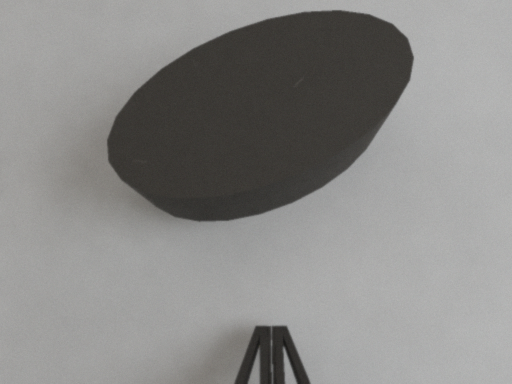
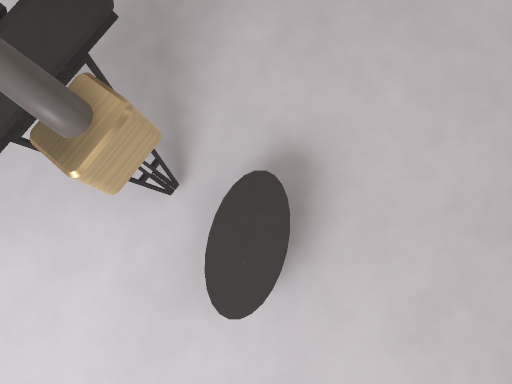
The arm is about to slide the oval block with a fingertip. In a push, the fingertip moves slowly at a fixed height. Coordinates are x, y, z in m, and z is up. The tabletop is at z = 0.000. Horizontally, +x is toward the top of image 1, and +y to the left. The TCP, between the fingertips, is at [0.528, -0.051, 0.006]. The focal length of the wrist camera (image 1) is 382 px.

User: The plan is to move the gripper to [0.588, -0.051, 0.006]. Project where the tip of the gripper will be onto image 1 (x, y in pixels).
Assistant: [269, 160]

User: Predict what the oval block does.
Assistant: It slides along with almost no turn.

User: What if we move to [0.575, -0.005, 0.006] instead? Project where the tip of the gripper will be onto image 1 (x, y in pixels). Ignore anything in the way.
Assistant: [146, 195]

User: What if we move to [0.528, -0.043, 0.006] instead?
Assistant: [247, 329]

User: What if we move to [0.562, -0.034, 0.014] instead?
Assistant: [220, 226]

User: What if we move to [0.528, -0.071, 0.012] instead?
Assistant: [334, 331]
